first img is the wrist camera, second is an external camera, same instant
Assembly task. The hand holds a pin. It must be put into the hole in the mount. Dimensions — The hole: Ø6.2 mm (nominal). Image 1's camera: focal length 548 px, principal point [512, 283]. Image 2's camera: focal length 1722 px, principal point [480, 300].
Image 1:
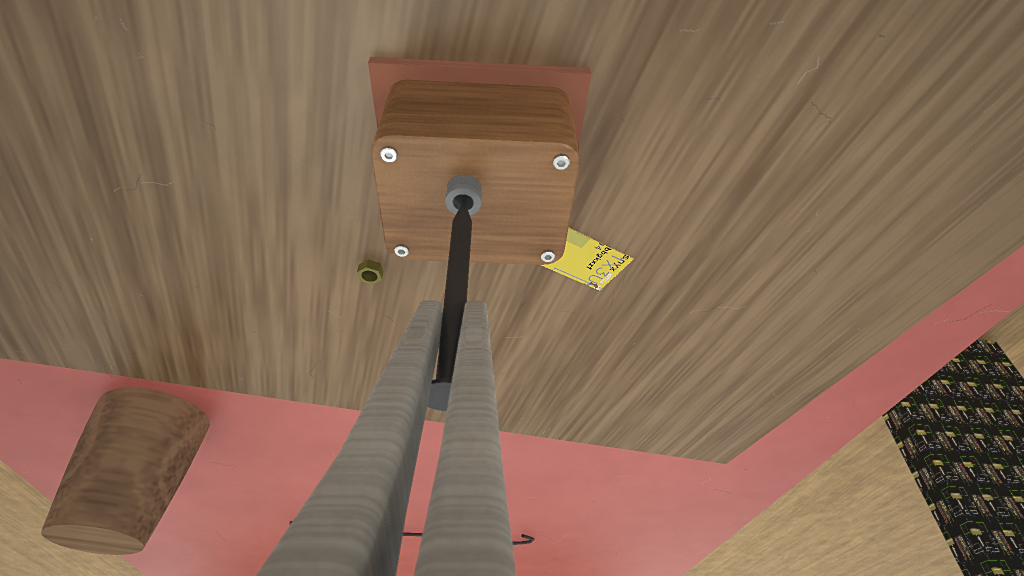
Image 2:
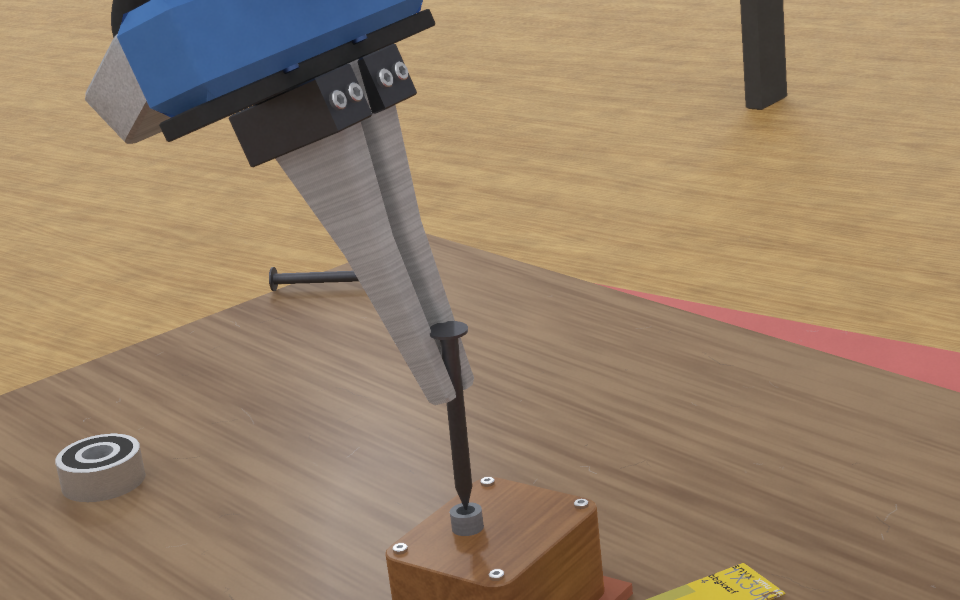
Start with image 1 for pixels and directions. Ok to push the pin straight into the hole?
Yes. It's lined up and straight, so guide it straight in.
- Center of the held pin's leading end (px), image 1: [464, 203]
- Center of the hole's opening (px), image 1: [463, 202]
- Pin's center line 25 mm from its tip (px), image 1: [458, 265]
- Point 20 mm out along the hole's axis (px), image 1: [458, 250]
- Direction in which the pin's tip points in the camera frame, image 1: [0.00, -0.75, 0.66]
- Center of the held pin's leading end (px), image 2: [466, 509]
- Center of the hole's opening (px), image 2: [465, 510]
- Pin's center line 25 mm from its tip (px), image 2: [459, 440]
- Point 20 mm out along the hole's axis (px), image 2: [458, 454]
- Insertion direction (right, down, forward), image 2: [0.11, 0.92, 0.37]
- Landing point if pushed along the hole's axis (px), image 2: [466, 509]
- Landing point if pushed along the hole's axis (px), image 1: [464, 202]
